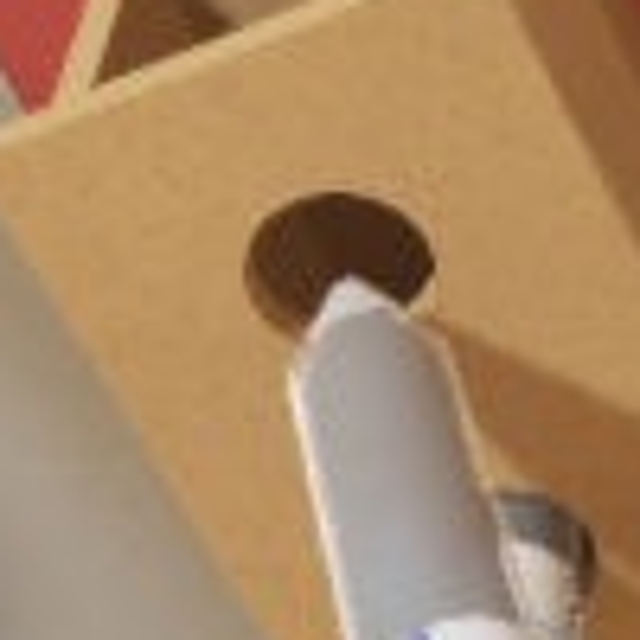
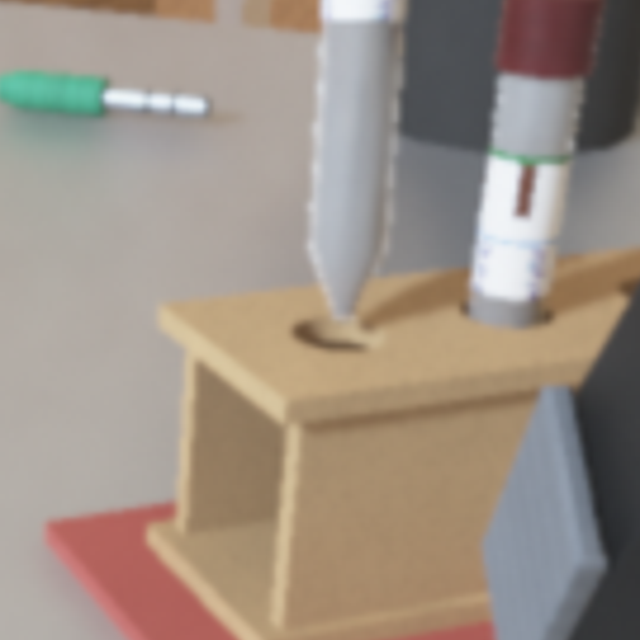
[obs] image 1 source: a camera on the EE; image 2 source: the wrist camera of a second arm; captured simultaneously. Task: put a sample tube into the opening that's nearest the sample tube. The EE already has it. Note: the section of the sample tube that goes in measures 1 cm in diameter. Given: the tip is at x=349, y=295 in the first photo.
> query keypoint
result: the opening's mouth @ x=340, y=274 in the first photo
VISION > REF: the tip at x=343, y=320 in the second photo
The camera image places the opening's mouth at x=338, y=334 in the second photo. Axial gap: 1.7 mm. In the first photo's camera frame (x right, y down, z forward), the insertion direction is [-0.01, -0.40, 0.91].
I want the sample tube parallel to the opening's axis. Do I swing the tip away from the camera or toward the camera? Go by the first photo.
Toward
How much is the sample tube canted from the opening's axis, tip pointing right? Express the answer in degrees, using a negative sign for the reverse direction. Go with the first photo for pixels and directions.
-13
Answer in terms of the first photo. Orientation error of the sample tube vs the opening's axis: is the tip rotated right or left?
Left
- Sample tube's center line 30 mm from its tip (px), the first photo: x=432, y=602
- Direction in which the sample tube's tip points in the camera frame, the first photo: [-0.23, -0.39, 0.89]
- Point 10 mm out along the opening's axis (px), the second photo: x=346, y=260
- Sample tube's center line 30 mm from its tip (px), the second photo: x=359, y=82
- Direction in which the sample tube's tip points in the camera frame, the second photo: [-0.02, 0.96, 0.27]
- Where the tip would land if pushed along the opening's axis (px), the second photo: x=342, y=332
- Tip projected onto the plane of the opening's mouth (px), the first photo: x=351, y=281
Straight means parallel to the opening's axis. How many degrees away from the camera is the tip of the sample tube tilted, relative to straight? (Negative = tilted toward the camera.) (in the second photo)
-13°
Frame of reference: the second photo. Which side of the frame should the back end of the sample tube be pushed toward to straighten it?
Right
